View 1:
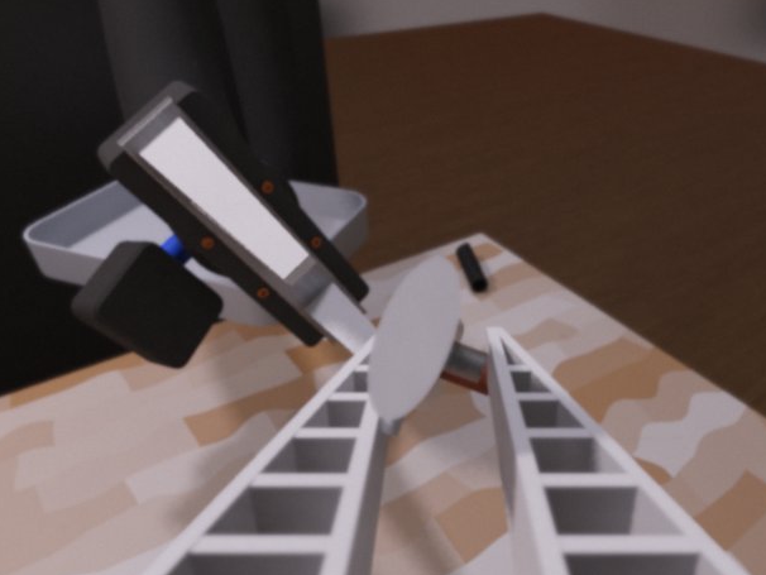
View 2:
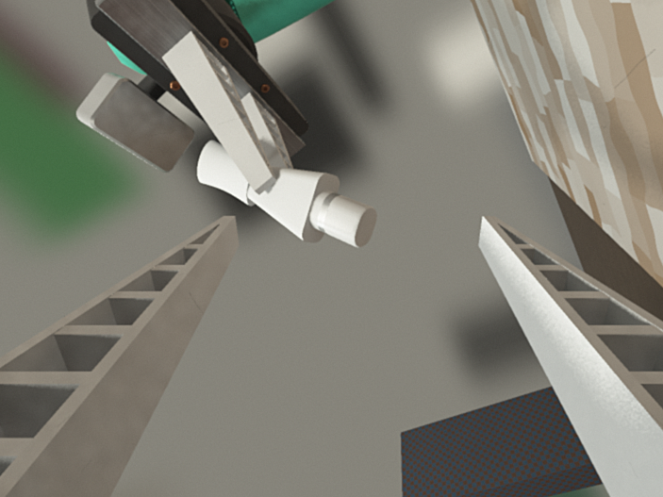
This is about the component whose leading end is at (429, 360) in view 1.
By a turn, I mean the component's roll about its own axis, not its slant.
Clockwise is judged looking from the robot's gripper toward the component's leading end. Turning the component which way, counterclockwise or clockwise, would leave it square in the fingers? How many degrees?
20.6 deg counterclockwise
